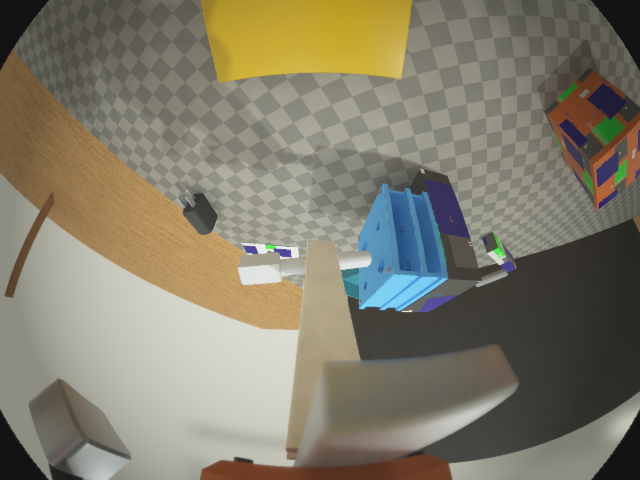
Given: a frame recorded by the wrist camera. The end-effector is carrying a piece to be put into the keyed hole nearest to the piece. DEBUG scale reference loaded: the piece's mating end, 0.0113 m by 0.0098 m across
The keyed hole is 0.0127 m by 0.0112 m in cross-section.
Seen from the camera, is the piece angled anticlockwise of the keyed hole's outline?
Yes

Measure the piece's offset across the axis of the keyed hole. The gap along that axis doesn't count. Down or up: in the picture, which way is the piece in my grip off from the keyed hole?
up

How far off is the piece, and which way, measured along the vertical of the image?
5 mm toward the top

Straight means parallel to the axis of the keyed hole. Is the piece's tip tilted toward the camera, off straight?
No.

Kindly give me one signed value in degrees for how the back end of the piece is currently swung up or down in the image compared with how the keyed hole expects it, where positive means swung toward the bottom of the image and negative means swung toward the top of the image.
+12°

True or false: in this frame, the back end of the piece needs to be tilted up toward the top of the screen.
True
